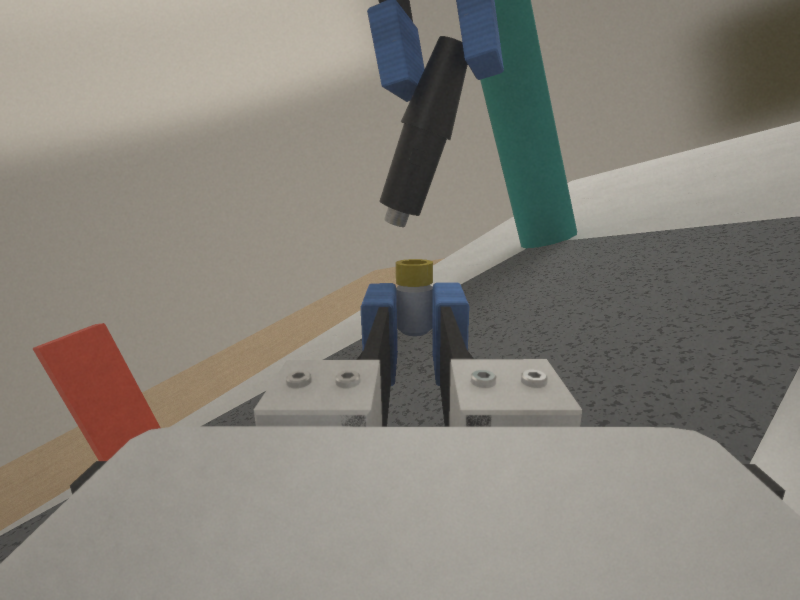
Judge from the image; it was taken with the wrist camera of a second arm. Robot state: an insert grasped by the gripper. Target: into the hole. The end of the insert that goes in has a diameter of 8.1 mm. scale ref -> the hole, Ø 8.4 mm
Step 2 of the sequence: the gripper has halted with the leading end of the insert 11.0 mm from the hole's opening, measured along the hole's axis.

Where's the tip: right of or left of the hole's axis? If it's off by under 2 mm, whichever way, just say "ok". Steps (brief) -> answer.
Tip at (394, 223), hole at (414, 262)
Gap along the axis ≈ 11.0 mm
Pushed straight in, it lands at (395, 253)
Its miss has a component of 18.5 px left
Scale that way ≈ 2.88 px/mm
Offset = 18.5 / 2.88 = 6.4 mm
Final answer: left
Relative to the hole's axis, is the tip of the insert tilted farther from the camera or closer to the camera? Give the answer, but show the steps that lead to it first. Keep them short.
If it were straight, the insert would be seen about 85° from end-on
It's seen about 79° from end-on
Its rear end leans 85 - 79 = 6° closer to the camera, so its tip points farther from the camera
Final answer: farther
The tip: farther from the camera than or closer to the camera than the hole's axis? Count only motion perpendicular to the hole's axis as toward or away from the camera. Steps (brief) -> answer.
Tip at (394, 223), hole at (414, 262)
Gap along the axis ≈ 11.0 mm
Pushed straight in, it lands at (395, 253)
Its miss has a component of 9.0 px farther from the camera
Scale that way ≈ 0.48 px/mm
Offset = 9.0 / 0.48 = 18.8 mm
Final answer: farther
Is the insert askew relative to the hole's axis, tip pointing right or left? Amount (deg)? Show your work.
Tip at (394, 223)
50 mm back along its center line: (444, 74)
If it were straight, that would be at (391, 68)
The difference has a component of 52.9 px right
At about 3.1 px/mm, that's 52.9 / 3.1 = 17.1 mm
Its rear end leans asin(17.1 / 50) = 20° that way, so its tip points left
Final answer: 20 deg left
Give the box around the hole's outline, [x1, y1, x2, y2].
[401, 259, 426, 264]
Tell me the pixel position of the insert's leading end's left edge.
(384, 219)
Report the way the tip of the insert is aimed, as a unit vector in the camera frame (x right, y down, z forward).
[-0.32, 0.88, 0.35]
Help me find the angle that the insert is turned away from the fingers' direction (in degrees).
32
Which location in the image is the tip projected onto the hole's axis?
(413, 227)
